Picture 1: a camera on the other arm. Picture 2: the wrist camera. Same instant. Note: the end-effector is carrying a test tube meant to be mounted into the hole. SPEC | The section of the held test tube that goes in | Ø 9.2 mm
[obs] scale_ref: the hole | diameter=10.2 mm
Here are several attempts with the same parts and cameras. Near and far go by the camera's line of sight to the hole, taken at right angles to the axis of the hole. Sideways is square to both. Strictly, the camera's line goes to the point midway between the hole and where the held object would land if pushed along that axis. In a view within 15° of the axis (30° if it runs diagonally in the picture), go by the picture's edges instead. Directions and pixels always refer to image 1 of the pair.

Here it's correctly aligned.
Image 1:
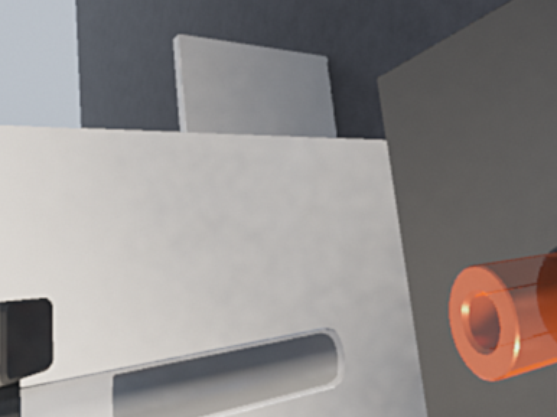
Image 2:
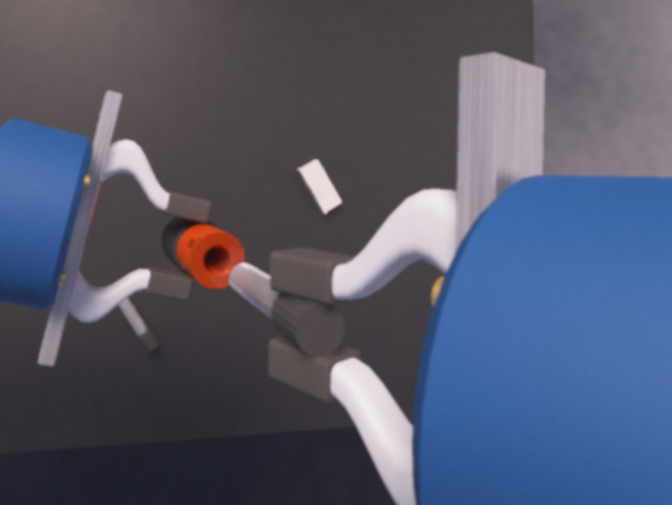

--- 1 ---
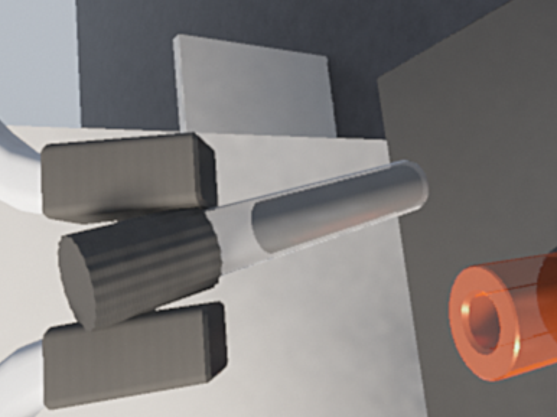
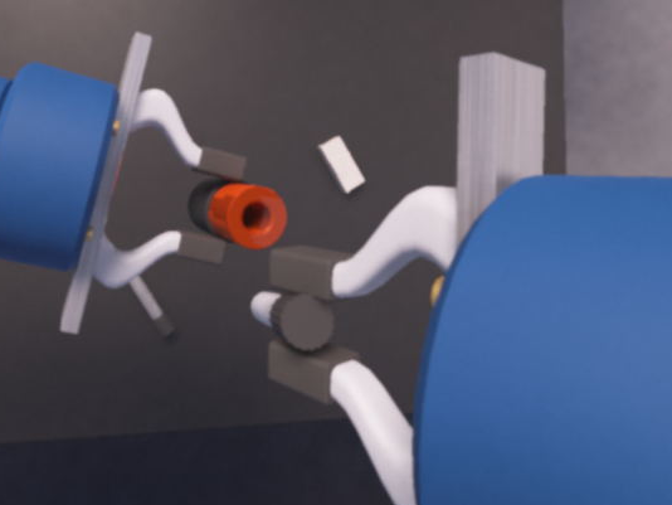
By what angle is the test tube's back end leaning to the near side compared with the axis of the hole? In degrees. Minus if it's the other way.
11
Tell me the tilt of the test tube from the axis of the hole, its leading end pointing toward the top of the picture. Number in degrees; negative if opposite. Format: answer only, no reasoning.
12
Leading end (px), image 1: (412, 183)

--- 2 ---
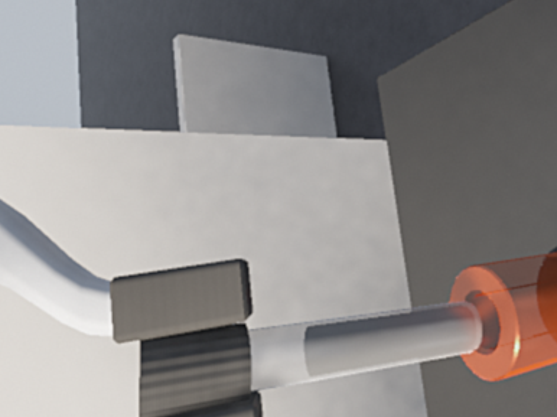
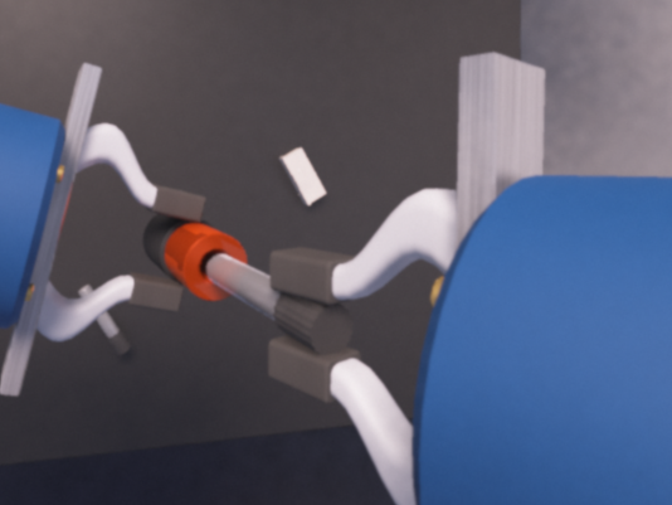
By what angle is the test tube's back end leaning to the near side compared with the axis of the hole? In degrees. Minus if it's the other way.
-7
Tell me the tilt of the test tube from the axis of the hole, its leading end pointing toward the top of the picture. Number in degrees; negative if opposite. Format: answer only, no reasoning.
-4
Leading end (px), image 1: (471, 325)
